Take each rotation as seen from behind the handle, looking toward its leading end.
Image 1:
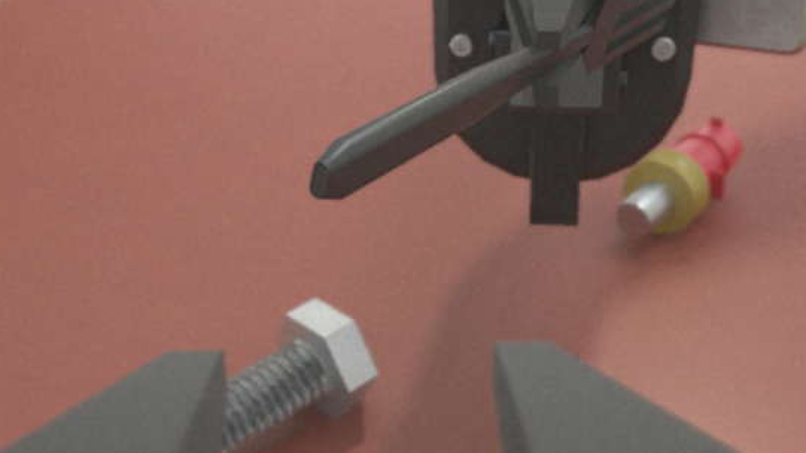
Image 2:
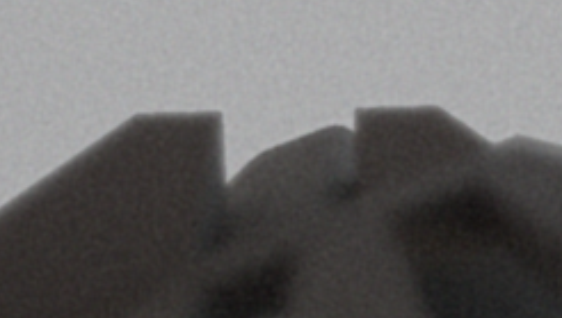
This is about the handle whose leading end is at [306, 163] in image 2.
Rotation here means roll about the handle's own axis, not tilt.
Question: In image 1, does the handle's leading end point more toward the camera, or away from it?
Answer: Toward
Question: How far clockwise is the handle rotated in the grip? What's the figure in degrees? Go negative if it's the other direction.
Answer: -20
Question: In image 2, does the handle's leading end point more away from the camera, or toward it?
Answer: Away
